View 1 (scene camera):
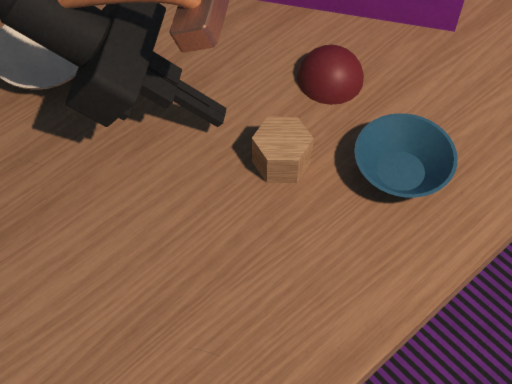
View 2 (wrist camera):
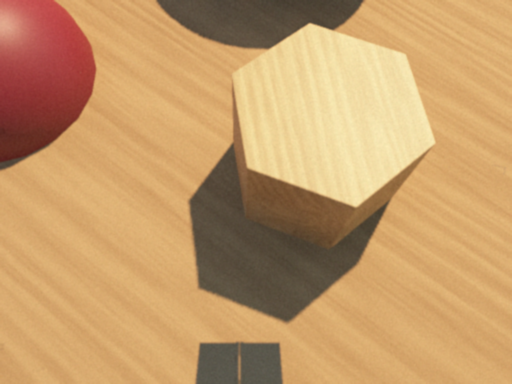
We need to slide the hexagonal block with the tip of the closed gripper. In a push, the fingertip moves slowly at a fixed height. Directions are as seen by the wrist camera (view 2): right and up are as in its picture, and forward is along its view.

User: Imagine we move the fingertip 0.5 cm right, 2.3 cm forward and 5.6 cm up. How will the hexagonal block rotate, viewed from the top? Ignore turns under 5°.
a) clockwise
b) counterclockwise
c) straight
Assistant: a

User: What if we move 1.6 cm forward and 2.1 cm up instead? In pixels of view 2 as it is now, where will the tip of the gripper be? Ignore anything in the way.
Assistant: (241, 258)
